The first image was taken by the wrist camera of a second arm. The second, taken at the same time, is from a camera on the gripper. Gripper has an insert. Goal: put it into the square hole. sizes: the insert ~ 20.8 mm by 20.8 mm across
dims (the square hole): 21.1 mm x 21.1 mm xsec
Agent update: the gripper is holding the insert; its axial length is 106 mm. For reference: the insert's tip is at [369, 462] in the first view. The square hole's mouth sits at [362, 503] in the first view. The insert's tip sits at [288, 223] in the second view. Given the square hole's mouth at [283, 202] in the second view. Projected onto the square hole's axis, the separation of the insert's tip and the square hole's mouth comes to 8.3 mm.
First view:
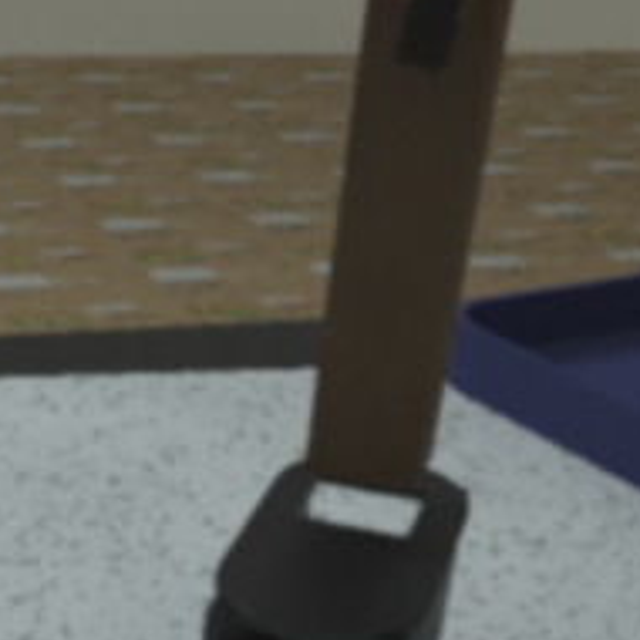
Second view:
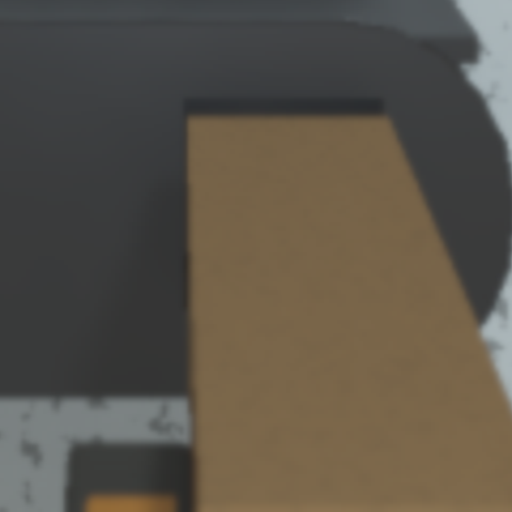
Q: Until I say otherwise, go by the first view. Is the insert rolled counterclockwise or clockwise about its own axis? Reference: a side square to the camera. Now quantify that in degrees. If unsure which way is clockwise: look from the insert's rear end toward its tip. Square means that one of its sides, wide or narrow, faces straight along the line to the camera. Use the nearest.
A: 8.1° clockwise
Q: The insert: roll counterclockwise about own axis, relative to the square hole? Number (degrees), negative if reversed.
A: 0.0
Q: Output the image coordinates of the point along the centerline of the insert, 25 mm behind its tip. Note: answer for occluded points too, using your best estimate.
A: [389, 334]
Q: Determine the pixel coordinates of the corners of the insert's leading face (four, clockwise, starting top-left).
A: [327, 433], [433, 452], [413, 493], [302, 473]
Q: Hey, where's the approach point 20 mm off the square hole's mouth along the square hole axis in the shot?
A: [377, 404]
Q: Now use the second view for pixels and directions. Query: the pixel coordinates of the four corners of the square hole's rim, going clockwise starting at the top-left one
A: [184, 98], [381, 98], [384, 308], [184, 308]
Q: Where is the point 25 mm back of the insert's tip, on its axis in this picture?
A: [301, 294]
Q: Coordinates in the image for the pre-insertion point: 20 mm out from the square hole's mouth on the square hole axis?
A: [292, 253]
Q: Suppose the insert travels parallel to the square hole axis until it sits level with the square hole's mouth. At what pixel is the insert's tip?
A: [284, 203]
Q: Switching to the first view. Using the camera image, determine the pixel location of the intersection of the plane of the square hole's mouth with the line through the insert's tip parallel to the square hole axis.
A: [362, 503]
